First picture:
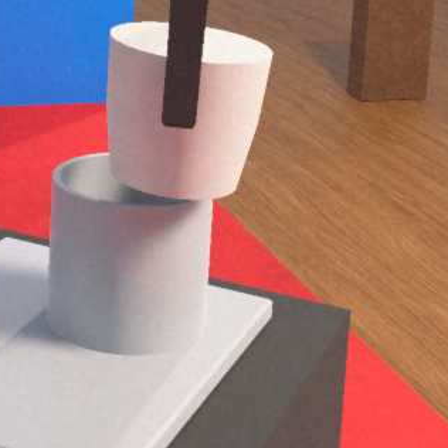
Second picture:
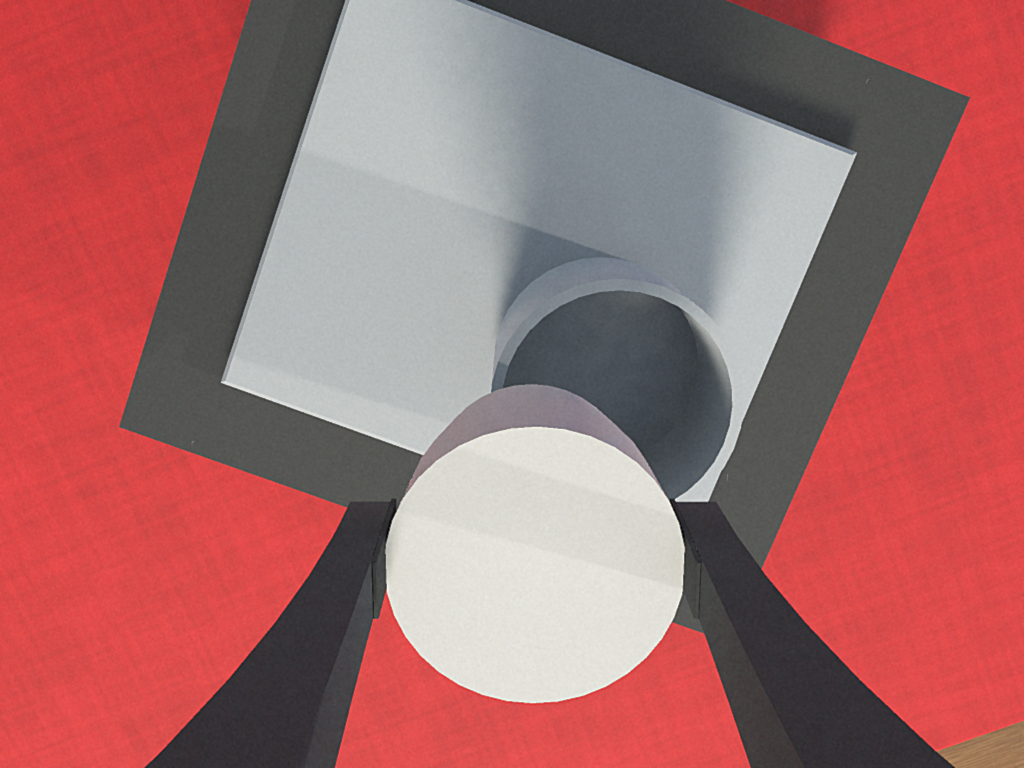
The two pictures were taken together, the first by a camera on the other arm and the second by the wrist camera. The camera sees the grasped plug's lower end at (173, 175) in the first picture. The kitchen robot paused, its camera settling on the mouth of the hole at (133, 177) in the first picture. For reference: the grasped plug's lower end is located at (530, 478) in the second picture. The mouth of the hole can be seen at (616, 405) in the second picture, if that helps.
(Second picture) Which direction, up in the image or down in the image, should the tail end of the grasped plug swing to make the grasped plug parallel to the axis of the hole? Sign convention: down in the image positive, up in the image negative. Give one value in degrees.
-4

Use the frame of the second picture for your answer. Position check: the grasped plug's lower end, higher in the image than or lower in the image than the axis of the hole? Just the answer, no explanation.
Lower

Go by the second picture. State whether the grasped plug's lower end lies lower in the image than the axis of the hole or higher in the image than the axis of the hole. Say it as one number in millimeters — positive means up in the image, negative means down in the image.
-9.6

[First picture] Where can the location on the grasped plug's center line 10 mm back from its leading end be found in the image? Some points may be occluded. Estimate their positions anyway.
(178, 133)

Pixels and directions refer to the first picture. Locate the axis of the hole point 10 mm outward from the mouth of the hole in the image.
(135, 136)

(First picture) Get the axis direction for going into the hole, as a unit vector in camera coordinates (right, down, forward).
[-0.05, 0.99, 0.13]

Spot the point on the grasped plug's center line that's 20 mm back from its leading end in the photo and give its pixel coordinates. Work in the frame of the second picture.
(533, 533)

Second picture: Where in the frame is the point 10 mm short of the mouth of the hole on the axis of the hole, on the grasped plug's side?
(623, 421)

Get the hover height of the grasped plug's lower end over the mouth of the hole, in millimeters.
5.6

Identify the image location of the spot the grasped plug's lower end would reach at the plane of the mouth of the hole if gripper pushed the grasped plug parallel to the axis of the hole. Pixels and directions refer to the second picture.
(530, 467)

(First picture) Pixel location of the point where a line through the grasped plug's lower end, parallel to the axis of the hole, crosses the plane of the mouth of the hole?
(171, 199)
